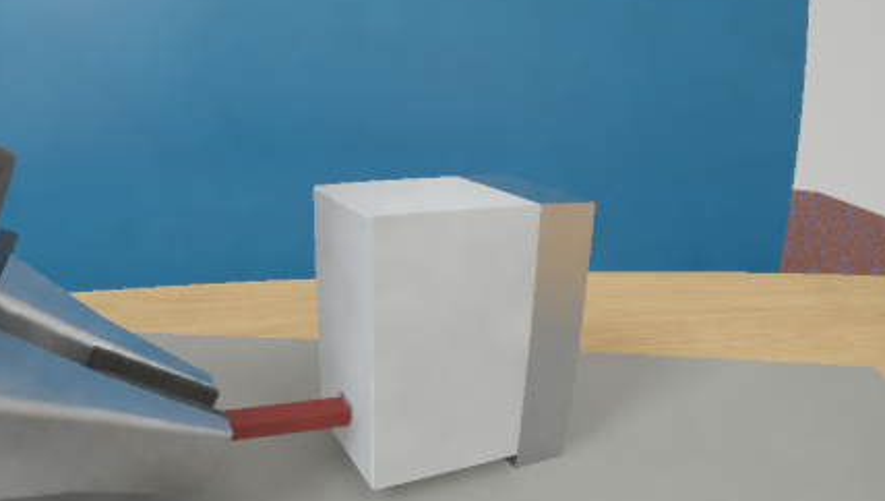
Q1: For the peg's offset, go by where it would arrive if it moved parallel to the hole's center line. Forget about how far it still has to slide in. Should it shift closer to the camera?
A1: No

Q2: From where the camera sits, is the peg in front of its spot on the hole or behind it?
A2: in front

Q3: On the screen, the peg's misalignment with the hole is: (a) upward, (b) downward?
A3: (b) downward

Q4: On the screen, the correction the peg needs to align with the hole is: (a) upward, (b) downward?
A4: (a) upward

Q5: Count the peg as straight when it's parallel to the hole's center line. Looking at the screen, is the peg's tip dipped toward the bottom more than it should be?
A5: Yes

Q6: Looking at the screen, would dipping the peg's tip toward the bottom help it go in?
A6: No
